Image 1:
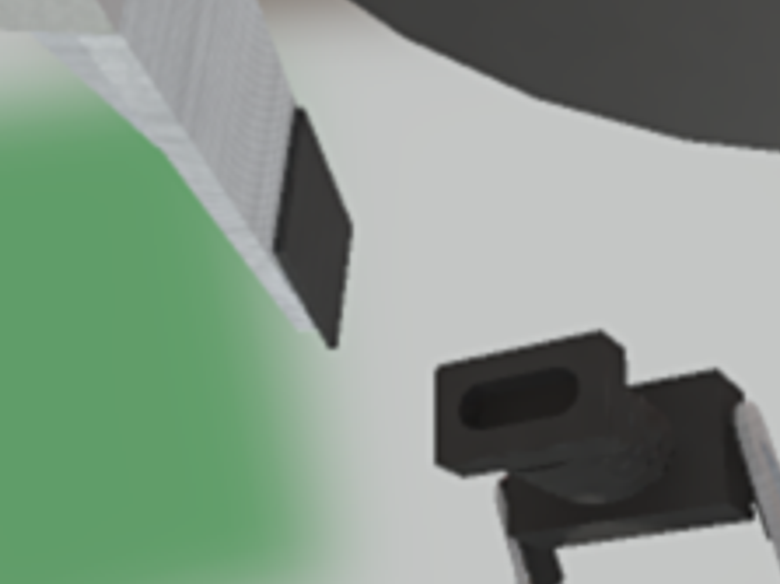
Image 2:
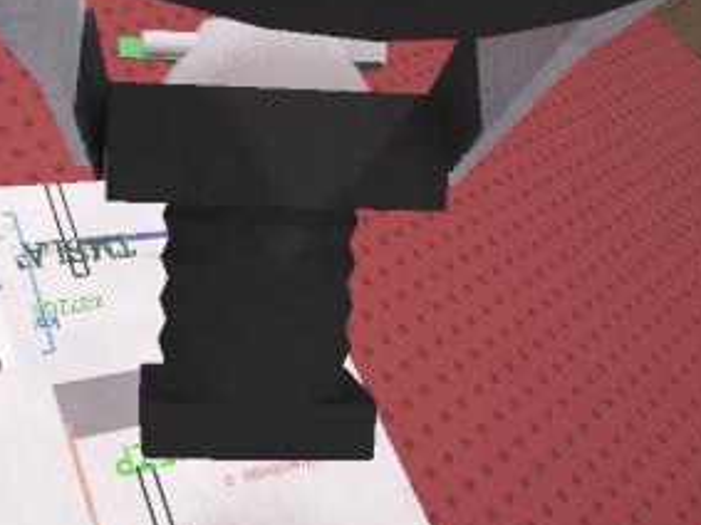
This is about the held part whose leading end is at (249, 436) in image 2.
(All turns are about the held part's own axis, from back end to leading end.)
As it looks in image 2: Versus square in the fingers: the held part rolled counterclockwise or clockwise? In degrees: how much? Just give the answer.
Counterclockwise, 7°
